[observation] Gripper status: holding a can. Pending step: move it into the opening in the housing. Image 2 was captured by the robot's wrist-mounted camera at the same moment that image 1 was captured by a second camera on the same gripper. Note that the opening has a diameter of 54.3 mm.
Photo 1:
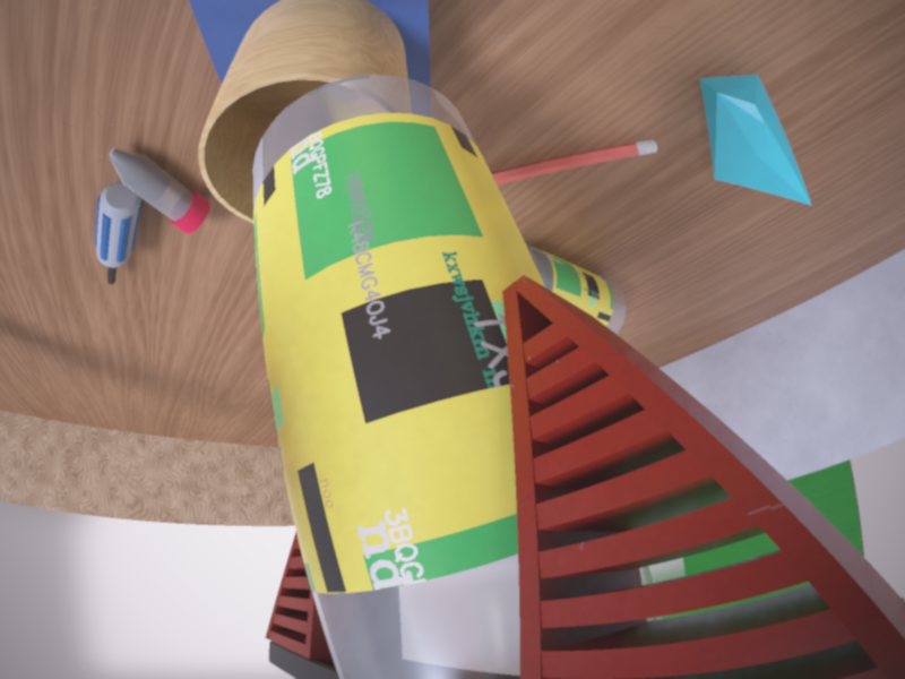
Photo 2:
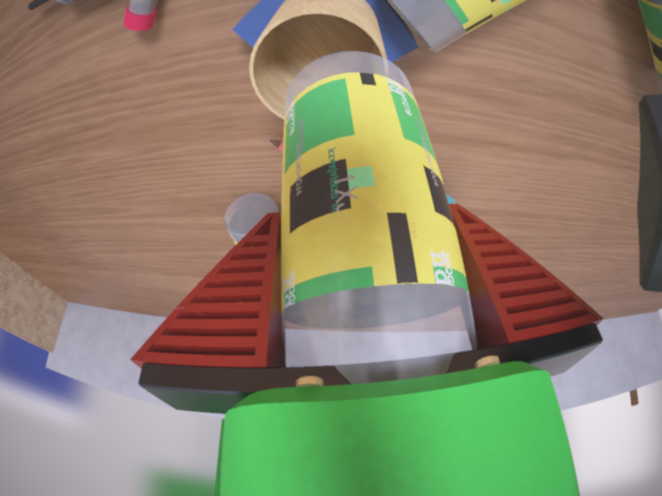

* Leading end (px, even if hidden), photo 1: [362, 163]
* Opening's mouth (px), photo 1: [305, 167]
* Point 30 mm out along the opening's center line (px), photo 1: [296, 262]
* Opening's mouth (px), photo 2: [318, 74]
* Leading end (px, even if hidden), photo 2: [348, 101]
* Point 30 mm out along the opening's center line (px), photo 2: [311, 113]
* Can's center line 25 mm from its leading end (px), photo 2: [355, 144]
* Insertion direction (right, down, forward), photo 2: [0.06, -0.85, 0.53]
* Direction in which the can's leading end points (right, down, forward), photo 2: [-0.05, -0.91, 0.41]
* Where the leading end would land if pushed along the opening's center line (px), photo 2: [348, 94]
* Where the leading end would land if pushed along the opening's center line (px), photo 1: [362, 147]
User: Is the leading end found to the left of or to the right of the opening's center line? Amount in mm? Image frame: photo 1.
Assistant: 14 mm right
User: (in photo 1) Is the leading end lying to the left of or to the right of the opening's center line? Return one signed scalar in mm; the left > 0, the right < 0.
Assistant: -14
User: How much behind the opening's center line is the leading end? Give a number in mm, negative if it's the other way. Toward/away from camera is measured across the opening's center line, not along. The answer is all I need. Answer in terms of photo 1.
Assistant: -8
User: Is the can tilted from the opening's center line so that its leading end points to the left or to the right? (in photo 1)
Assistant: Left
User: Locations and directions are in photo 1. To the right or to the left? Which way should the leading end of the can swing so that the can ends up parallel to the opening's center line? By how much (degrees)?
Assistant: 9.6° right
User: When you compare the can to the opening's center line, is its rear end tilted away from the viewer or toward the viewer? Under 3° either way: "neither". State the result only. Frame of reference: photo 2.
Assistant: Away
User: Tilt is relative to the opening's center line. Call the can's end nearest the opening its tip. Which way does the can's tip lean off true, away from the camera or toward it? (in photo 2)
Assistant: Toward
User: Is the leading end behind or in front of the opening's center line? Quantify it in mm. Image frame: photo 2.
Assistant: 9 mm behind
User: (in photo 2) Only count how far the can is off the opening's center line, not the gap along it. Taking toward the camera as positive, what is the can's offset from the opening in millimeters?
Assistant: -9 mm
